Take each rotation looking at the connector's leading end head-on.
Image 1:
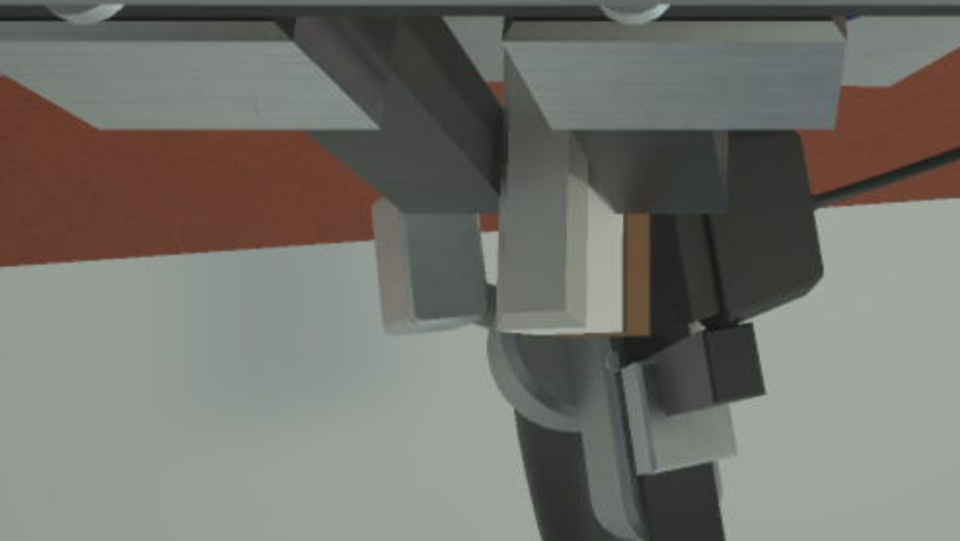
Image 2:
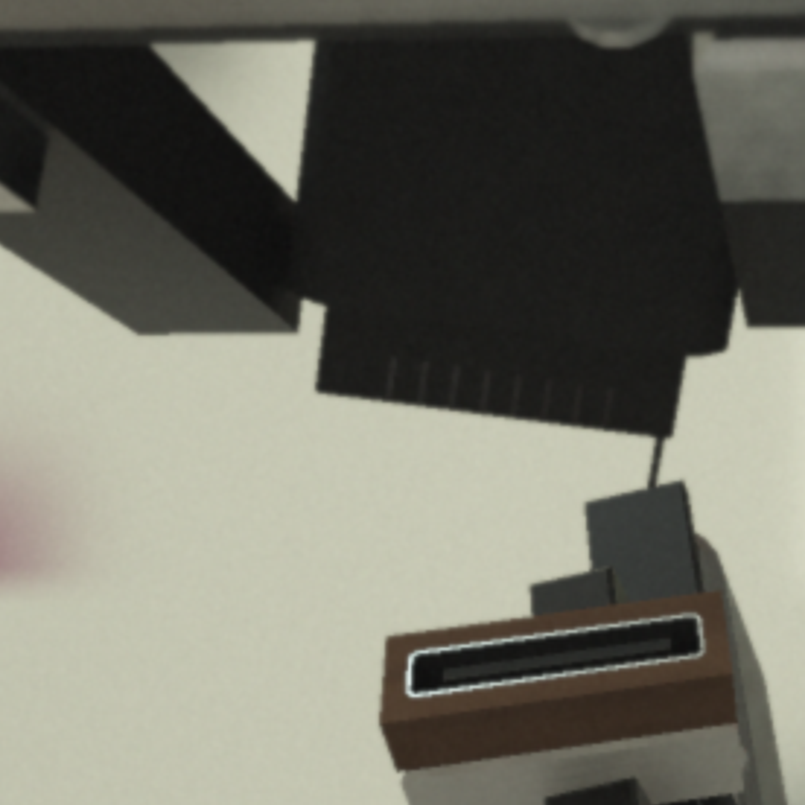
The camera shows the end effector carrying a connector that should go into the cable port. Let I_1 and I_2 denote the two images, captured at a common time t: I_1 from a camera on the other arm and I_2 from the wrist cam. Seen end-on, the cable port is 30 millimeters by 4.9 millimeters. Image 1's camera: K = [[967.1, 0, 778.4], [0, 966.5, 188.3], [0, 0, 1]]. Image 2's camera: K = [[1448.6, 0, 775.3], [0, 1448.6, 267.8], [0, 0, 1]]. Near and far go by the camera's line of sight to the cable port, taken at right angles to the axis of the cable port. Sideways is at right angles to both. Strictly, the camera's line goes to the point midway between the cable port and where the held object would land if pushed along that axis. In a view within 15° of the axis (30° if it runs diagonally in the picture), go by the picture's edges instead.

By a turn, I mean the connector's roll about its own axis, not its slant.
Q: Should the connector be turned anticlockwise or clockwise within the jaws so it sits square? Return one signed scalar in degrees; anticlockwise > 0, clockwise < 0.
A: +10
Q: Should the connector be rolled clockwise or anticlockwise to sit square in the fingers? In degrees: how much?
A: anticlockwise, 10 degrees
